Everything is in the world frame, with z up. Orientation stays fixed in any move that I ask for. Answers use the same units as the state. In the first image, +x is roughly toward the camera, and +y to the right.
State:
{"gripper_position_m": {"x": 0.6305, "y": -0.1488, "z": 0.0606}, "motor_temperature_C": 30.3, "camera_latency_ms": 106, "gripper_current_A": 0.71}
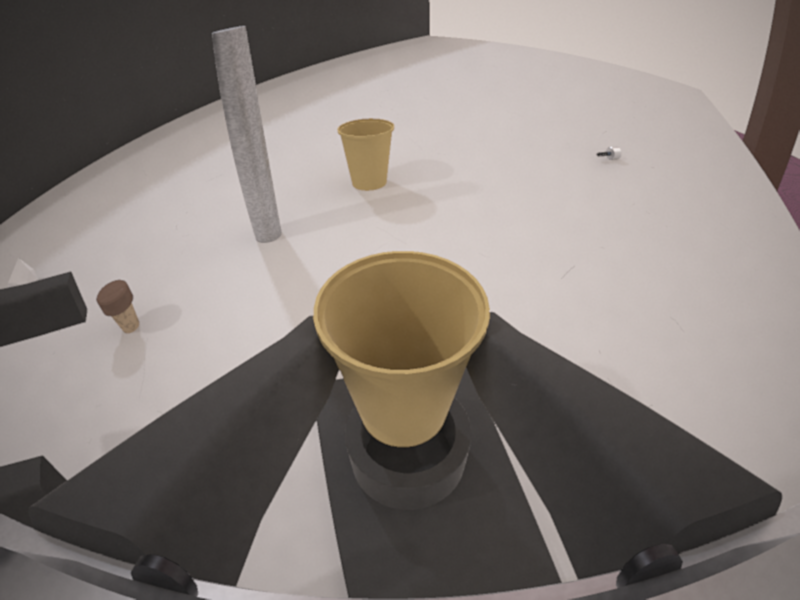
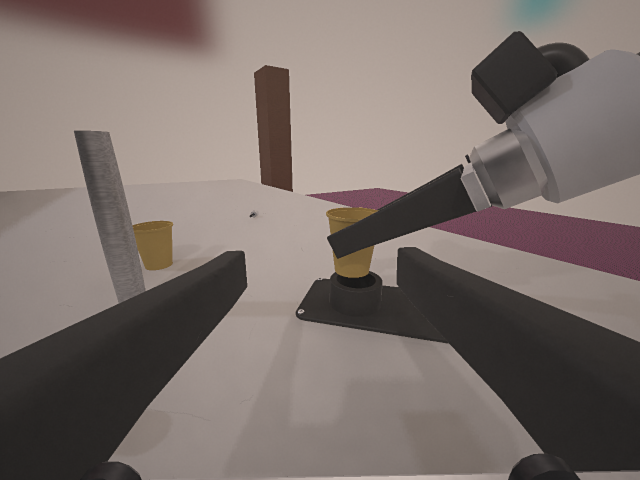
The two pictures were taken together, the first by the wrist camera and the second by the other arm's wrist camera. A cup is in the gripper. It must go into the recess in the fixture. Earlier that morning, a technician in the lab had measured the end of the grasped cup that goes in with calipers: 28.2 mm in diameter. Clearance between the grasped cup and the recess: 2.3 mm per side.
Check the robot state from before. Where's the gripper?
{"x": 0.6305, "y": -0.1488, "z": 0.0606}

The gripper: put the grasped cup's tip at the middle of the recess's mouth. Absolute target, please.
{"x": 0.6342, "y": -0.1477, "z": 0.0527}

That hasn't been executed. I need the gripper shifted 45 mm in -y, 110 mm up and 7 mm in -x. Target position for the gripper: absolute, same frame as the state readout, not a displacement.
{"x": 0.6235, "y": -0.1938, "z": 0.1706}
